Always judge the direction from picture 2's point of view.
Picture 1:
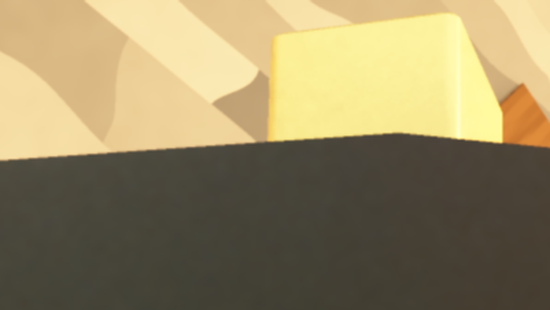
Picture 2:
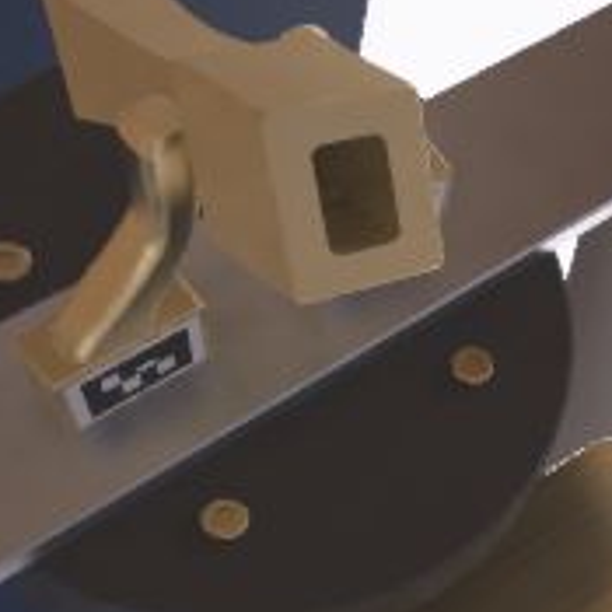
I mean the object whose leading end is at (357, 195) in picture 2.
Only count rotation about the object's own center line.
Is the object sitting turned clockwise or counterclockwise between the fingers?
clockwise
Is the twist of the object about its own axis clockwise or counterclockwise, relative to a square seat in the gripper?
clockwise
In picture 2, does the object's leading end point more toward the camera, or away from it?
toward
